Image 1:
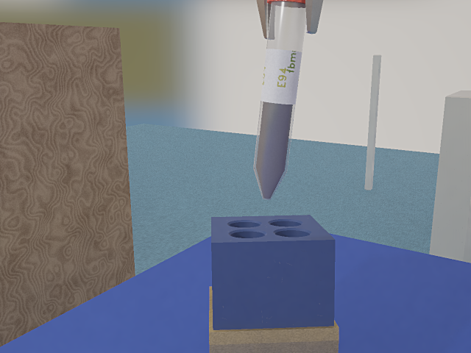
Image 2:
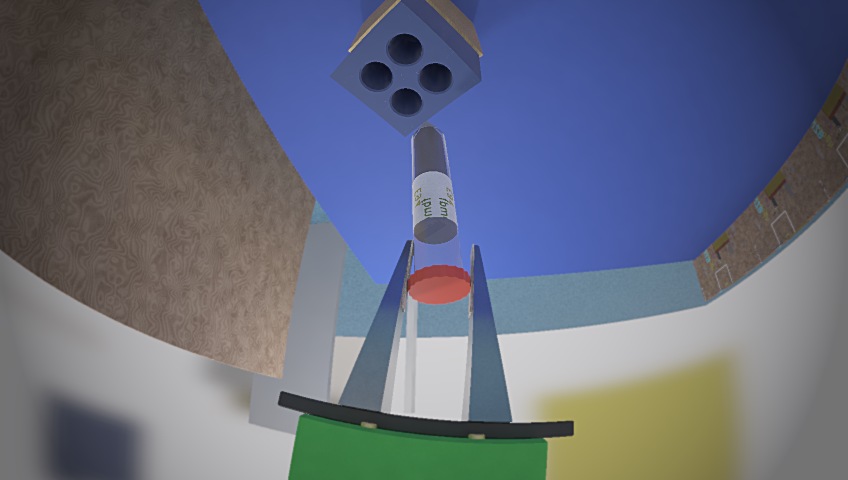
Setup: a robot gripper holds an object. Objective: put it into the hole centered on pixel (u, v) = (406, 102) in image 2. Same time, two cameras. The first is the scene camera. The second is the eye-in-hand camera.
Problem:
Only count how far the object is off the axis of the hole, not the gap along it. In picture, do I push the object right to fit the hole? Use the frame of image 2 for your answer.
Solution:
No
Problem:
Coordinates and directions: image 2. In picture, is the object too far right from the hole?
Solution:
Yes
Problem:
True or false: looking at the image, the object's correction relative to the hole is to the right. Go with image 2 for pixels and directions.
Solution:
False
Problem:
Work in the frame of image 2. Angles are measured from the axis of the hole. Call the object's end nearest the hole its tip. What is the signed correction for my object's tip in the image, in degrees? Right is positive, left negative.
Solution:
8°
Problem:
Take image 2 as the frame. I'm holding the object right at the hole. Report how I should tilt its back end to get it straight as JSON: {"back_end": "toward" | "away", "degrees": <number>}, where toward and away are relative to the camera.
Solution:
{"back_end": "away", "degrees": 2}
